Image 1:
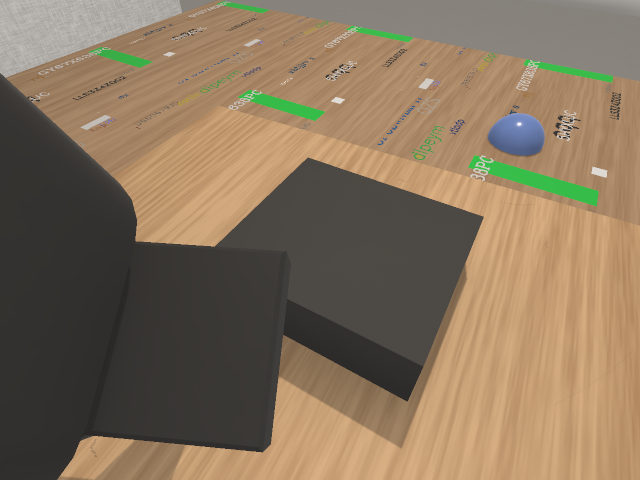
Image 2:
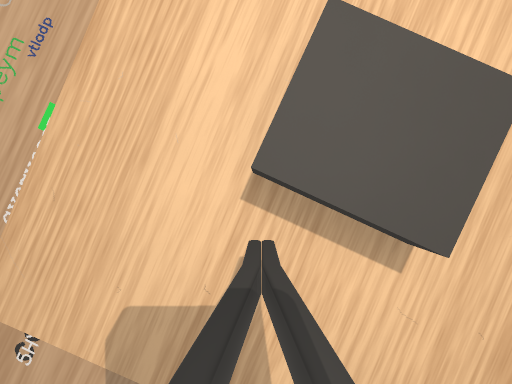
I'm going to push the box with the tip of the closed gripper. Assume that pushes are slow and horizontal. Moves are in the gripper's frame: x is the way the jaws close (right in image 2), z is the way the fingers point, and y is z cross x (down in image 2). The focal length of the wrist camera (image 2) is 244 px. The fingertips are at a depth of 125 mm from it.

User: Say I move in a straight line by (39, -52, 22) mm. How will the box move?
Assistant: It slides, and turns clockwise by about 15° (seen from above).
